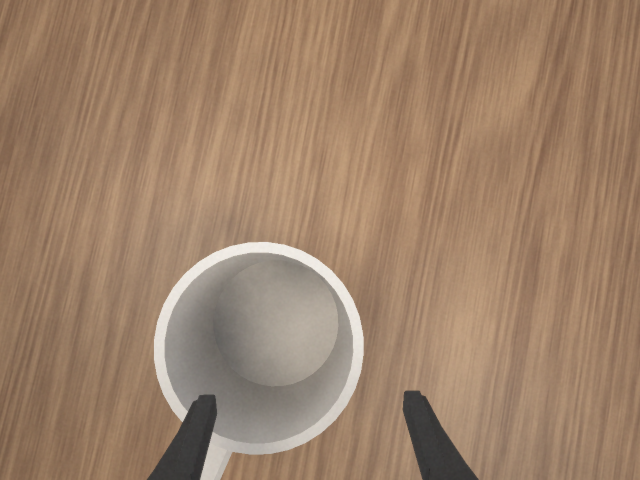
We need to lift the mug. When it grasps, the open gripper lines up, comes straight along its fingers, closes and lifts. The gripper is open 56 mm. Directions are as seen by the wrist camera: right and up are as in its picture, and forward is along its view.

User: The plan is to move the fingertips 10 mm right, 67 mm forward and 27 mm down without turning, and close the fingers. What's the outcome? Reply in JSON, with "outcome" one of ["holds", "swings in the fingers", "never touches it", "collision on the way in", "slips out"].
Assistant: {"outcome": "collision on the way in"}

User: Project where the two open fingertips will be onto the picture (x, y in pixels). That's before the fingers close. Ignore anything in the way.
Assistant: [272, 410] and [397, 407]

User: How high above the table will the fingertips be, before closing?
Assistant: 27 mm

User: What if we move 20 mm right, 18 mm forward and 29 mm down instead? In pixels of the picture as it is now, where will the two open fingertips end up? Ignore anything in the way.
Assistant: [288, 470] and [451, 466]

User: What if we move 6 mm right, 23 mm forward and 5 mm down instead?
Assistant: [249, 393] and [408, 390]

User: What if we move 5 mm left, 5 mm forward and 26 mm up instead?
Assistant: [204, 312] and [383, 310]

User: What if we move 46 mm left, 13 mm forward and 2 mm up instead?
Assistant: [84, 382] and [255, 379]

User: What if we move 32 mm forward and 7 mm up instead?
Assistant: [236, 355] and [387, 352]

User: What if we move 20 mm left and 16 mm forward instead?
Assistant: [167, 386] and [334, 383]

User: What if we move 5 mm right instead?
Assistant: [233, 404] and [419, 400]
